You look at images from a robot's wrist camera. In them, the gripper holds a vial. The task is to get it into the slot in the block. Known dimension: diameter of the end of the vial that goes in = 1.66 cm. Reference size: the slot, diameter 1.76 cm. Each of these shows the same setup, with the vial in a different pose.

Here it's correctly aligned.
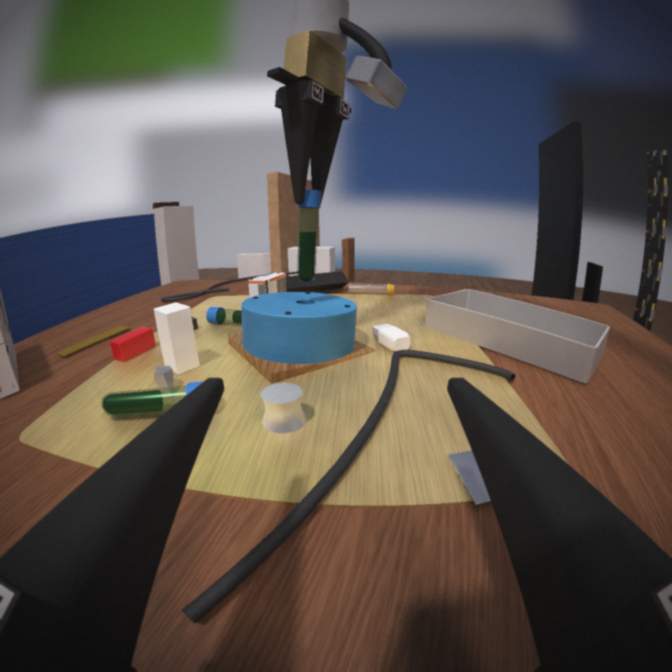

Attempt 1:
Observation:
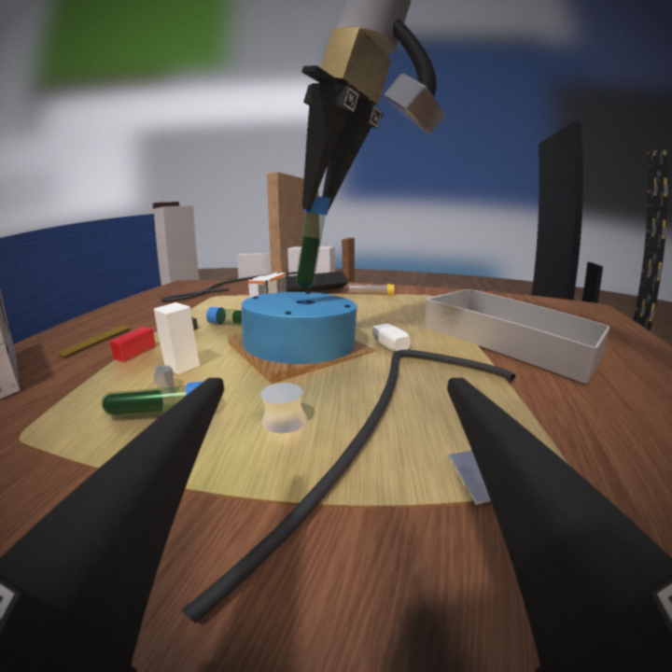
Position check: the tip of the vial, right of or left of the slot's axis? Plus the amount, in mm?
left, 1.8 mm
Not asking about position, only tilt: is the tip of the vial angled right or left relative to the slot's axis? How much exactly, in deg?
left, 6.7°
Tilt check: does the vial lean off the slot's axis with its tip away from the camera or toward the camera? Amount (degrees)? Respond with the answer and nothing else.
away, 4.1°
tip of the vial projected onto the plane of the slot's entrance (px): (303, 302)
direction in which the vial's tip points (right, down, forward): [-0.17, 0.92, 0.36]

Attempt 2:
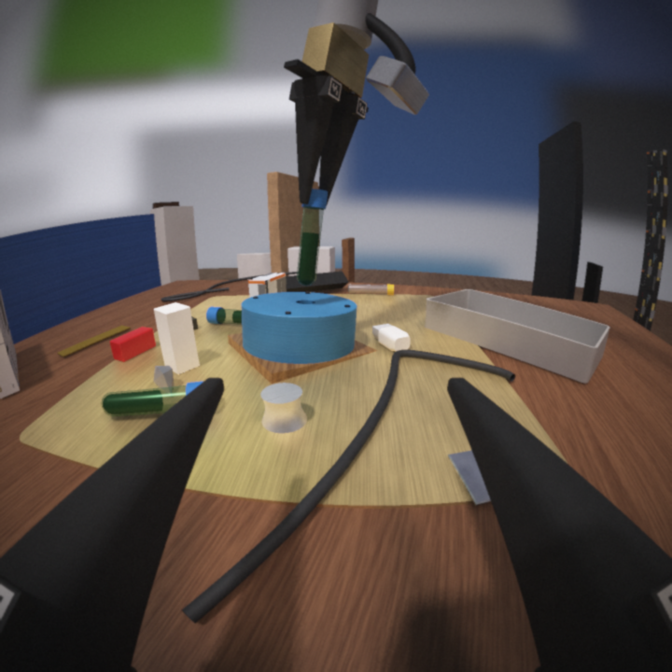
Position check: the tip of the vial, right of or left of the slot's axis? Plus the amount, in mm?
left, 0.4 mm
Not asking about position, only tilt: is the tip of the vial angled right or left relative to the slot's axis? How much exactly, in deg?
left, 3.9°
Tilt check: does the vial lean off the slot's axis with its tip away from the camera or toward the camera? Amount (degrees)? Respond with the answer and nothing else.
toward, 1.9°
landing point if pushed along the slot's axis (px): (305, 305)
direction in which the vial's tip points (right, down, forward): [-0.11, 0.96, 0.27]

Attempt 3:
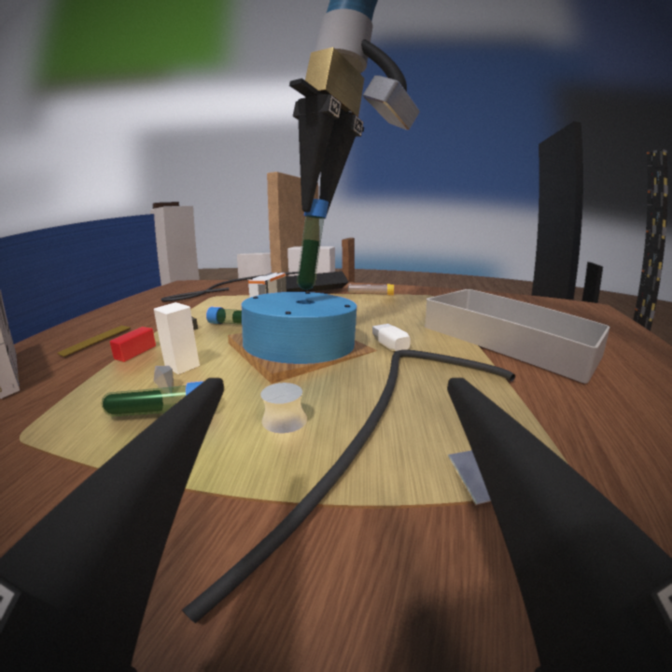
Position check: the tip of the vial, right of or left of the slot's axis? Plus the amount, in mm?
left, 0.8 mm
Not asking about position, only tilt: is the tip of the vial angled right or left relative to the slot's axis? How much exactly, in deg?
left, 5.7°
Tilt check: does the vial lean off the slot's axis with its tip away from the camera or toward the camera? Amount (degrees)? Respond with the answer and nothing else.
toward, 4.0°
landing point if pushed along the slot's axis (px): (304, 301)
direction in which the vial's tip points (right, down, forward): [-0.14, 0.96, 0.23]

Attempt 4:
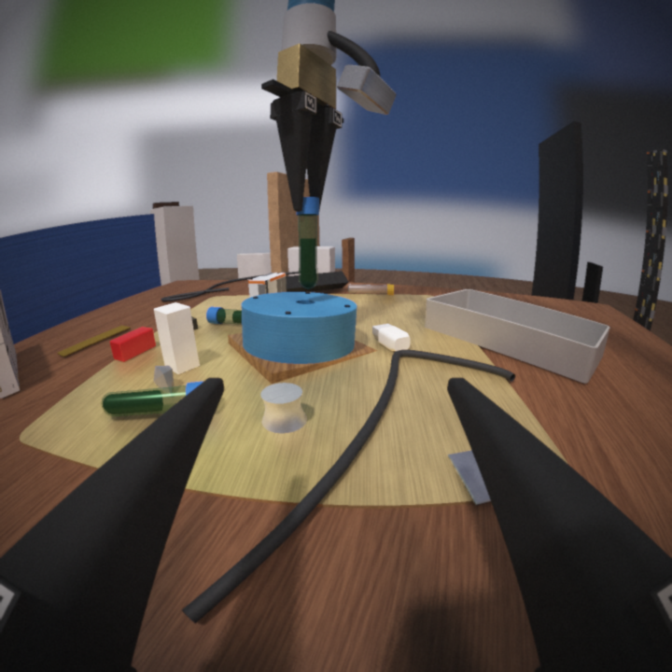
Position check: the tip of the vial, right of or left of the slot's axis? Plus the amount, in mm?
right, 2.3 mm
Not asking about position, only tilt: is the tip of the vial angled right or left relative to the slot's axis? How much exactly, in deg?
right, 2.6°
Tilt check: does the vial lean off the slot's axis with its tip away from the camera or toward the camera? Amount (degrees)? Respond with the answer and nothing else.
toward, 3.5°
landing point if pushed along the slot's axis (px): (308, 301)
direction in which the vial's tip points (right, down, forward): [0.00, 0.97, 0.26]

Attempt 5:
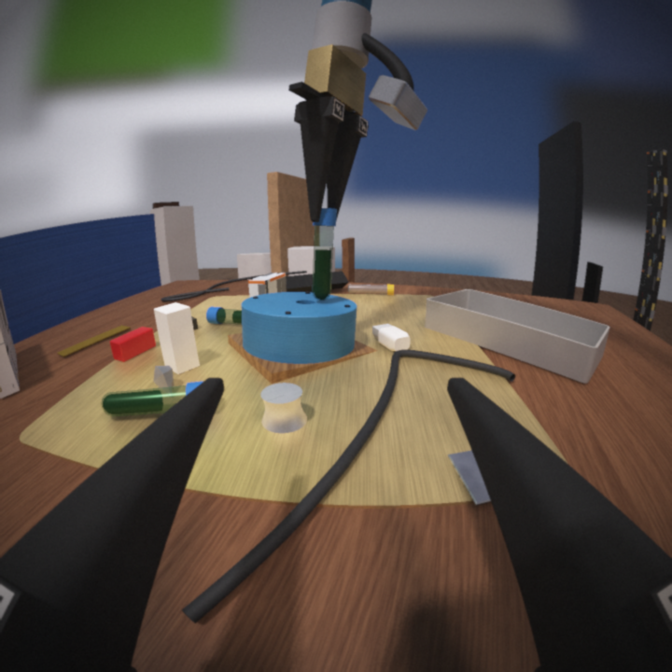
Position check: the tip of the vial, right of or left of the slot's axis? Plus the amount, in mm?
right, 14.0 mm
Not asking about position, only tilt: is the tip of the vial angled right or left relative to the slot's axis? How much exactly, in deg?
0.0°
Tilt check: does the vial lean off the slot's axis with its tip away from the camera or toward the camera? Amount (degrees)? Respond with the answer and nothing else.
0.0°
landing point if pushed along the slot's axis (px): (321, 302)
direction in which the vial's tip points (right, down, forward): [-0.05, 0.95, 0.31]

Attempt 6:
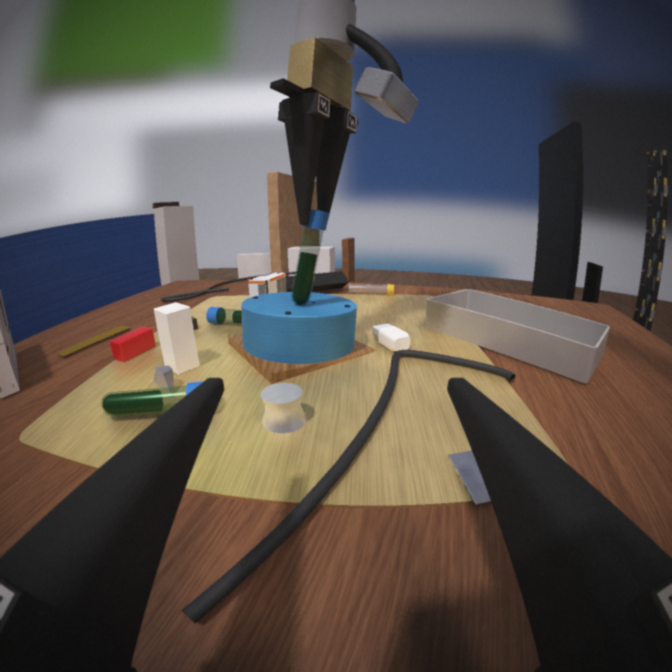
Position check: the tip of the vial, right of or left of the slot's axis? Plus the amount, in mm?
left, 5.5 mm
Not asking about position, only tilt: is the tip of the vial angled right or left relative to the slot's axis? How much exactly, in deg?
left, 8.8°
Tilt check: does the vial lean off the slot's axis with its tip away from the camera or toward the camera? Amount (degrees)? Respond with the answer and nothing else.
away, 0.9°
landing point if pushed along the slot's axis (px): (299, 305)
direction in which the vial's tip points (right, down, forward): [-0.20, 0.93, 0.31]

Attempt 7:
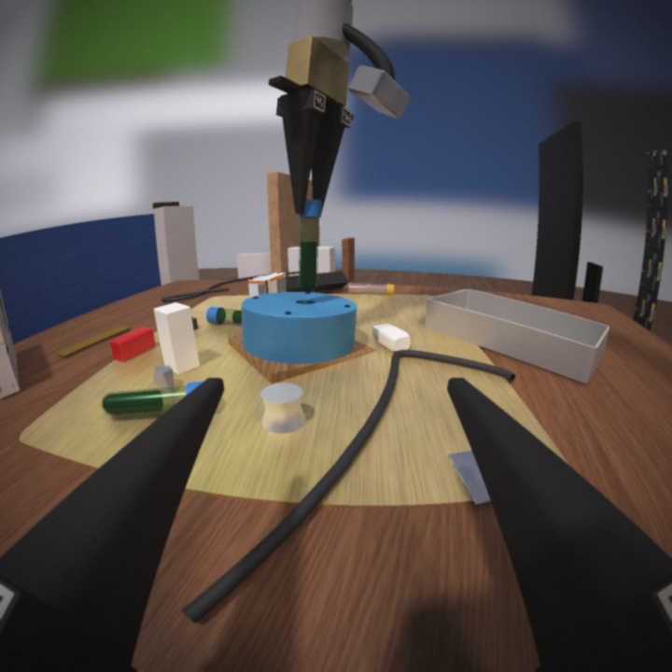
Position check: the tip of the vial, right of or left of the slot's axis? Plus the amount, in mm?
right, 1.8 mm
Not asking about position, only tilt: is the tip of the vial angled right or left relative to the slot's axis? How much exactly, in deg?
right, 0.9°
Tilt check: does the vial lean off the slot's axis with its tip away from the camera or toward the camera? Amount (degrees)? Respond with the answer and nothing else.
toward, 1.5°
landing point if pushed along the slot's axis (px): (307, 302)
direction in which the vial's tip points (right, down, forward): [-0.03, 0.96, 0.29]
